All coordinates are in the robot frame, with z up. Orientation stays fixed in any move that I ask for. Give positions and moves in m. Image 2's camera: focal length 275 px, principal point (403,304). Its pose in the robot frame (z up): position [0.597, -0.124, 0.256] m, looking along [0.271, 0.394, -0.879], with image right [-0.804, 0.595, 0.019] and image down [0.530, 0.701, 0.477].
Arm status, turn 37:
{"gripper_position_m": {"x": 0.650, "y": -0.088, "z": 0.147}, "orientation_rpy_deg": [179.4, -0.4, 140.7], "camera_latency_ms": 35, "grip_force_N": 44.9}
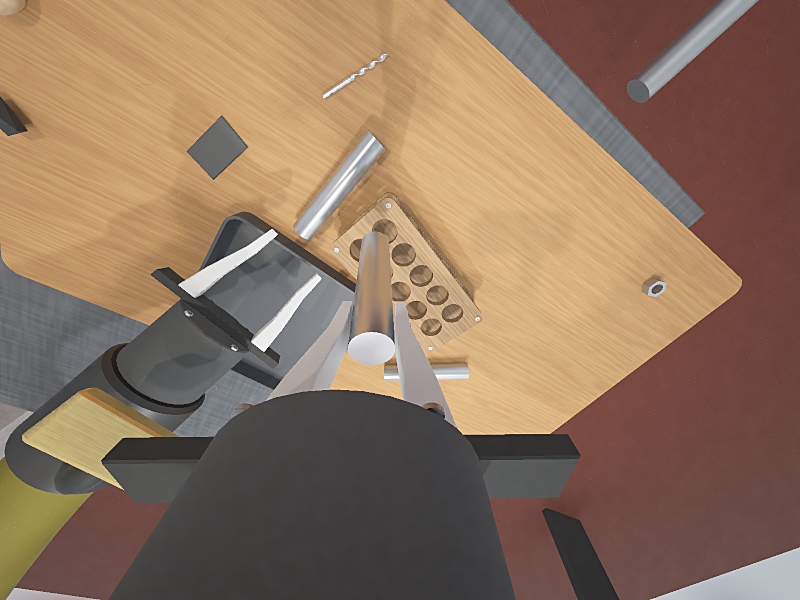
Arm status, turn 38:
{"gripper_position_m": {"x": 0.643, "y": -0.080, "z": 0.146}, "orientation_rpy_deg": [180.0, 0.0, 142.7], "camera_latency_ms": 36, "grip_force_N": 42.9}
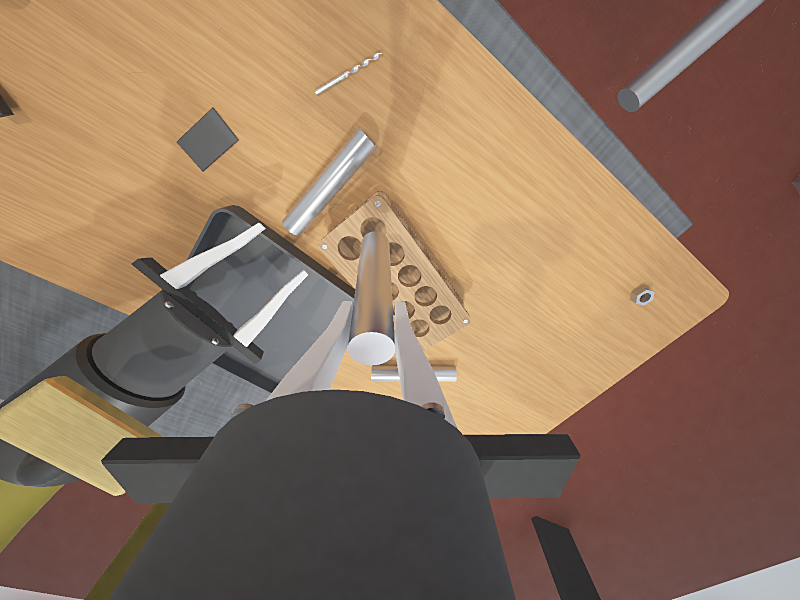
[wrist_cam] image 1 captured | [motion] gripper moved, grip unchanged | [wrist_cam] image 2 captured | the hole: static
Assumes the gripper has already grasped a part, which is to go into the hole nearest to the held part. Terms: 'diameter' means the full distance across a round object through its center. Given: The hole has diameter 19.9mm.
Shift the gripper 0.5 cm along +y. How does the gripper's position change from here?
{"x": 0.000, "y": 0.005, "z": 0.000}
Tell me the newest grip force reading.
42.9 N
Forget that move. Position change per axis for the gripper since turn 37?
{"x": -0.007, "y": 0.008, "z": -0.001}
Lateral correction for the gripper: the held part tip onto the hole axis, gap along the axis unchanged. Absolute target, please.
{"x": 0.645, "y": -0.083, "z": 0.146}
